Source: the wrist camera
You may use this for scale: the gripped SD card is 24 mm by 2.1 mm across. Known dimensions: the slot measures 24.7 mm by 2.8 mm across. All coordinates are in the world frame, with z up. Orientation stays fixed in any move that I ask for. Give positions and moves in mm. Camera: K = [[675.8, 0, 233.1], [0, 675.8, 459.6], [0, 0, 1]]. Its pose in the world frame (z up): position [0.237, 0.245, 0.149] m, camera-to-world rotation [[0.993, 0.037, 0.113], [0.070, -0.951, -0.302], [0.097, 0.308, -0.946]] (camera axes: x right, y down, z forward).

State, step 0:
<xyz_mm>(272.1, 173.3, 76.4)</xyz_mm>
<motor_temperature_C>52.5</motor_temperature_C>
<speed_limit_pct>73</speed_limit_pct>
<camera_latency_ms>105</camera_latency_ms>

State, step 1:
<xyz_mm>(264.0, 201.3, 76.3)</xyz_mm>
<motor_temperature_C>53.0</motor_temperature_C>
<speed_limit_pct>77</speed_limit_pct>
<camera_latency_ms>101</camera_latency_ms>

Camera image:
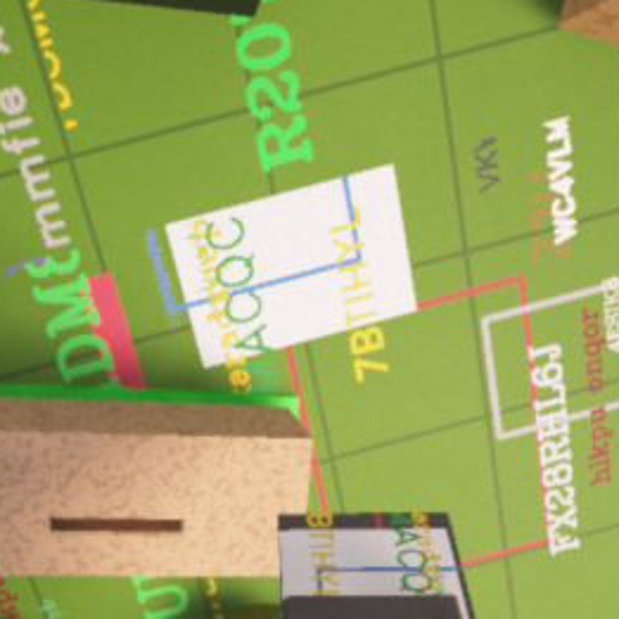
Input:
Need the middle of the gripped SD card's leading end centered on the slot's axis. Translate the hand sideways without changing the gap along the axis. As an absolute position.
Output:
(227.5, 184.6, 76.3)
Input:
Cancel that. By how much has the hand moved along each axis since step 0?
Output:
(-8.1, 28.0, -0.1)
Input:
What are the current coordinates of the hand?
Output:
(264.0, 201.3, 76.3)
